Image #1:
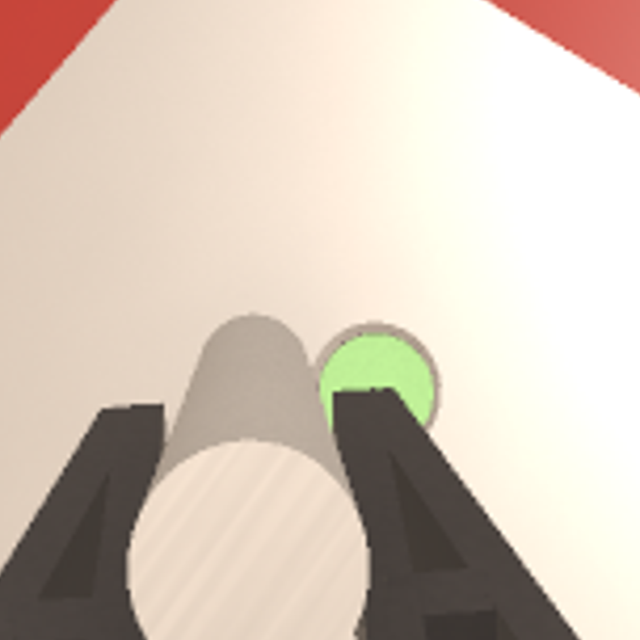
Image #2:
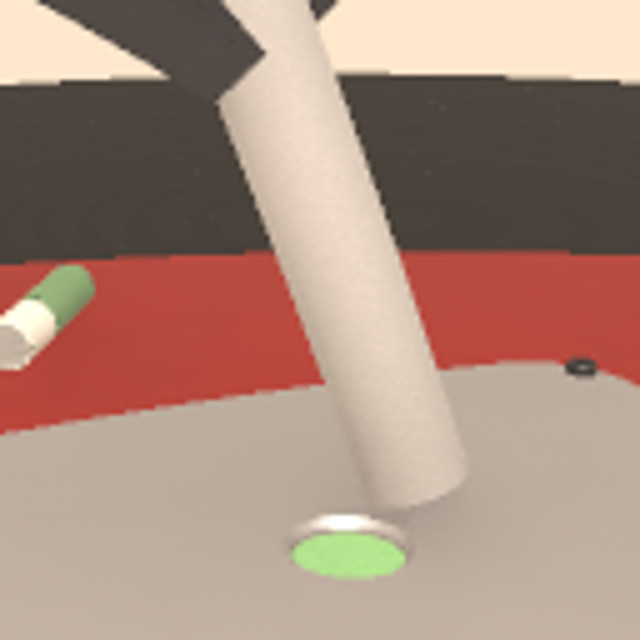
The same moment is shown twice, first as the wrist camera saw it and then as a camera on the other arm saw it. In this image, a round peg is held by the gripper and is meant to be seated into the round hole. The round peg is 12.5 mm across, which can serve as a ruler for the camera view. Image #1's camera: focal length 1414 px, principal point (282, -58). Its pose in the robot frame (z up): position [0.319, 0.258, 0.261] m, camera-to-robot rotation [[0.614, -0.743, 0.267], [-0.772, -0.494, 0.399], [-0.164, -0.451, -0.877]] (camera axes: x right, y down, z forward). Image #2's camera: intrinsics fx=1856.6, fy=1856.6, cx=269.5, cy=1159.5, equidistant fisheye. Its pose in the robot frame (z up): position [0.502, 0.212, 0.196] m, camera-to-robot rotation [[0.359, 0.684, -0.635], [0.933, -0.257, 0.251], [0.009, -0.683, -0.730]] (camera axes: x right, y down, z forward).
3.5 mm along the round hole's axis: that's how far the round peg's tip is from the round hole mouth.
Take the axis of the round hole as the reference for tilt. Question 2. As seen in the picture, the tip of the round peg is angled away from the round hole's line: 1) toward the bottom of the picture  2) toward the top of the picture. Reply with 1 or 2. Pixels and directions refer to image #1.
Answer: 2
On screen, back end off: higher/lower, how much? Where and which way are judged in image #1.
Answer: Lower, 17°
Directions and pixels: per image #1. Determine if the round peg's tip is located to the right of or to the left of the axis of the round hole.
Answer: Left
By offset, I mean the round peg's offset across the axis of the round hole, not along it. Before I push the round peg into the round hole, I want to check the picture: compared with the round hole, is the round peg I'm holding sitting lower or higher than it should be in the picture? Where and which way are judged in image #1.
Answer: higher
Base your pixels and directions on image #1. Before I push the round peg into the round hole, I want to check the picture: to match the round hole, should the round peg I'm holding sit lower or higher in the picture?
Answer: lower
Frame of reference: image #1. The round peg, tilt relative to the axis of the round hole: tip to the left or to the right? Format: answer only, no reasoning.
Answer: Left
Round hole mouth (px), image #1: (374, 389)
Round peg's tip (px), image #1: (253, 371)
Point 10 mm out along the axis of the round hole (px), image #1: (364, 373)
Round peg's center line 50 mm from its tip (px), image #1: (251, 446)
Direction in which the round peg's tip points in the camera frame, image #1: [-0.02, 0.18, 0.98]
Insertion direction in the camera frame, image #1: [0.16, 0.45, 0.88]
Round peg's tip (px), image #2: (416, 479)
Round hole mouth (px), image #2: (348, 546)
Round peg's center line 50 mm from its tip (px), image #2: (276, 88)
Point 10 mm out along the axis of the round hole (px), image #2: (351, 467)
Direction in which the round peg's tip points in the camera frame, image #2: [0.33, 0.64, 0.69]
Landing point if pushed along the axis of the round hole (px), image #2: (415, 506)
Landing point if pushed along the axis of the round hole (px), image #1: (259, 377)
